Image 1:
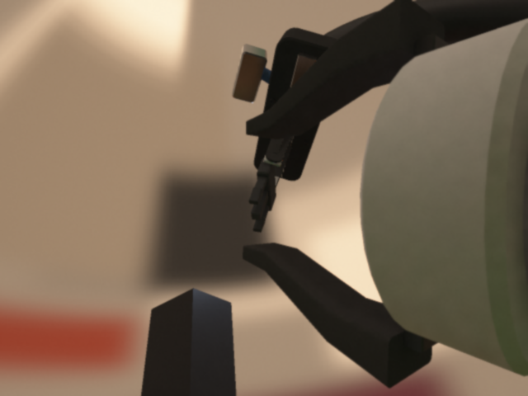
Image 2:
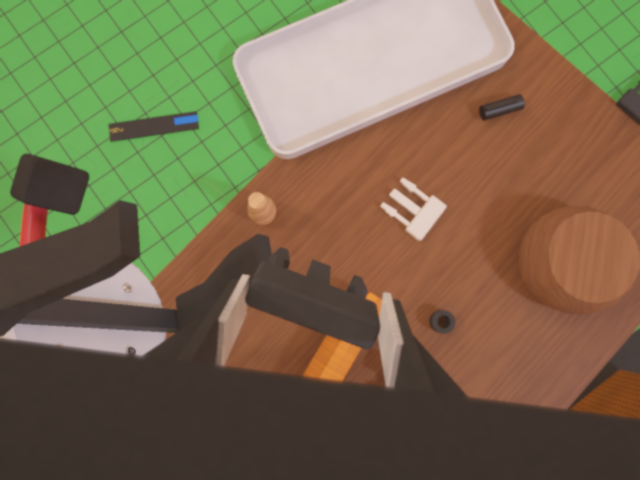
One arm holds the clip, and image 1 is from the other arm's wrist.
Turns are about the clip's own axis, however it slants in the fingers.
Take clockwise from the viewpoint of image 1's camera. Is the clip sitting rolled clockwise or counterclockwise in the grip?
counterclockwise
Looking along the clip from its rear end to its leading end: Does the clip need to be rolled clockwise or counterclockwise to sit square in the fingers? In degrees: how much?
counterclockwise, 14 deg
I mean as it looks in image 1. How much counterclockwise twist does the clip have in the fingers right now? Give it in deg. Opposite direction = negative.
14
